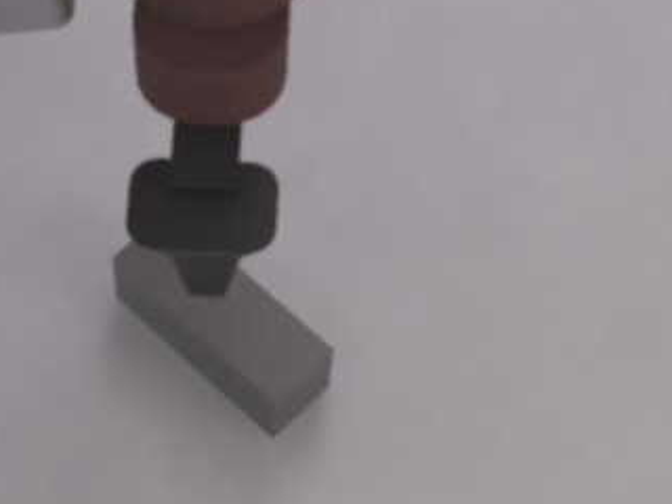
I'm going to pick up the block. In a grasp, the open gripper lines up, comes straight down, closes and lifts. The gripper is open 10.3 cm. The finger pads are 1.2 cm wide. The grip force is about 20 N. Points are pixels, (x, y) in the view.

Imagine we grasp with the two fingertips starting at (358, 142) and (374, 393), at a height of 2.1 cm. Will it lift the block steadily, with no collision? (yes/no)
no
